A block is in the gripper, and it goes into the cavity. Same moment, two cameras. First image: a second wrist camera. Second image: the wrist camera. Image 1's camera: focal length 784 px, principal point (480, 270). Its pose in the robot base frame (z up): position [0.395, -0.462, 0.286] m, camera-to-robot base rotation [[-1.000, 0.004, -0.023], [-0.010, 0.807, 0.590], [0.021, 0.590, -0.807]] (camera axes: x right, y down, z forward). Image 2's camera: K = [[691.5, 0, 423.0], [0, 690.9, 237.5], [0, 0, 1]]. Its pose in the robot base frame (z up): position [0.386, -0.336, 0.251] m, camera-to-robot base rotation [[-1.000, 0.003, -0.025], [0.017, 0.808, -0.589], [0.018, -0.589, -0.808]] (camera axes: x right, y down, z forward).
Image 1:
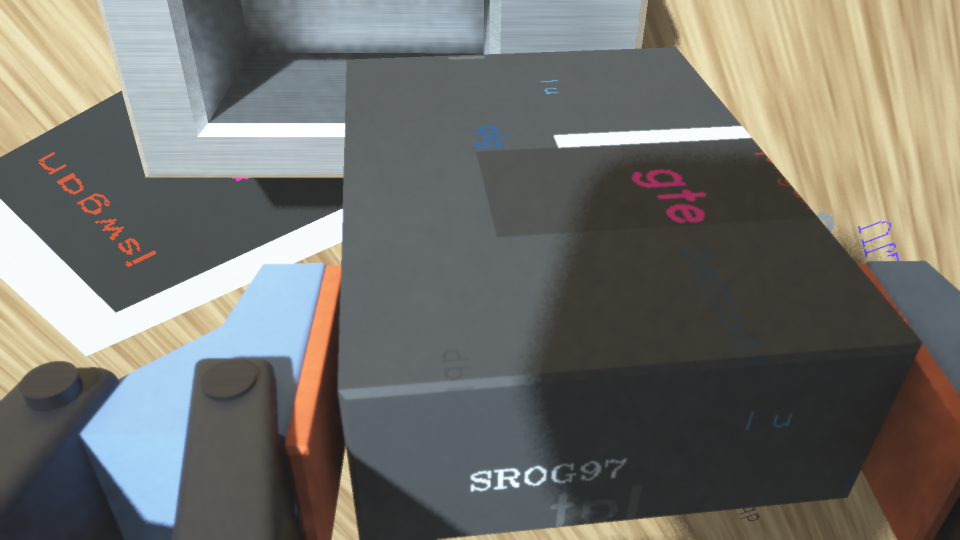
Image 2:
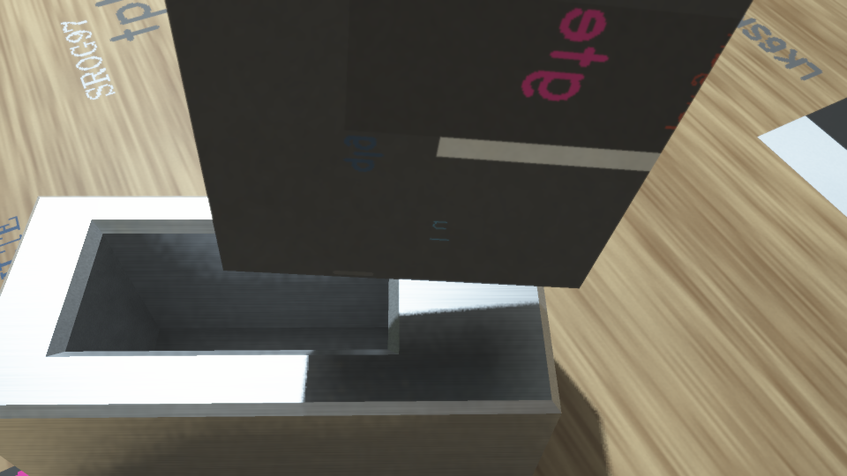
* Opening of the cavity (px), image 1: (341, 66)
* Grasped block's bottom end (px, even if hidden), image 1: (511, 116)
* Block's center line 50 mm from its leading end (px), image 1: (575, 304)
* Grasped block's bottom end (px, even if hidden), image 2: (405, 220)
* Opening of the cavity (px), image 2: (235, 282)
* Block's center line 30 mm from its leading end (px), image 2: (429, 80)
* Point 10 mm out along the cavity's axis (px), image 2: (223, 251)
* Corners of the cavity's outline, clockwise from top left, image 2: (99, 227), (389, 226), (387, 344), (60, 346)
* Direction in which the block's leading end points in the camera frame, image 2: [-0.12, 0.57, 0.82]
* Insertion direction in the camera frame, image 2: [-0.02, 0.59, 0.81]
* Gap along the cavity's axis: 20.2 mm
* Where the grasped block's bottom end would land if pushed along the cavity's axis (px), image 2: (406, 286)
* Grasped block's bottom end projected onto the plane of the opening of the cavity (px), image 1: (506, 71)

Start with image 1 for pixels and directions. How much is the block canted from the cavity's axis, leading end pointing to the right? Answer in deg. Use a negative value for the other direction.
-6

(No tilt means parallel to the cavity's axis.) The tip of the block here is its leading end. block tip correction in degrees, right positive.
6

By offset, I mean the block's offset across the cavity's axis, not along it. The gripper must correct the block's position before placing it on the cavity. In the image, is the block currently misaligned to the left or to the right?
To the right

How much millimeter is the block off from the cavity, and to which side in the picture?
31.3 mm to the right

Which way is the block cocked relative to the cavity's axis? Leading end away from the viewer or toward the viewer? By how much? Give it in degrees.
Toward, 1°
